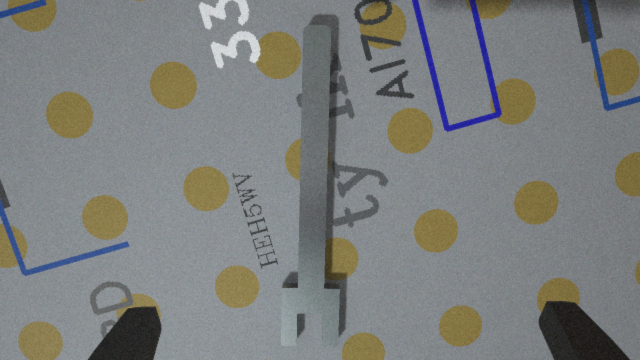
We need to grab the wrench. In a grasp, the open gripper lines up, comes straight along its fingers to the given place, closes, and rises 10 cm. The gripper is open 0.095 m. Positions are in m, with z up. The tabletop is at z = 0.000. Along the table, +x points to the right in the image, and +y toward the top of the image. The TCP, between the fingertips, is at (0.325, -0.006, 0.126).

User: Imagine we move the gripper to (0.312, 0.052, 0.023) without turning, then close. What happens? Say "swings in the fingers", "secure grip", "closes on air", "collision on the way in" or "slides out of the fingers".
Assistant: closes on air

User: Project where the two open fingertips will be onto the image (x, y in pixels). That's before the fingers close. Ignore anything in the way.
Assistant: (196, 97) and (409, 96)

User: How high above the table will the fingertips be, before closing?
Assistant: 0.023 m
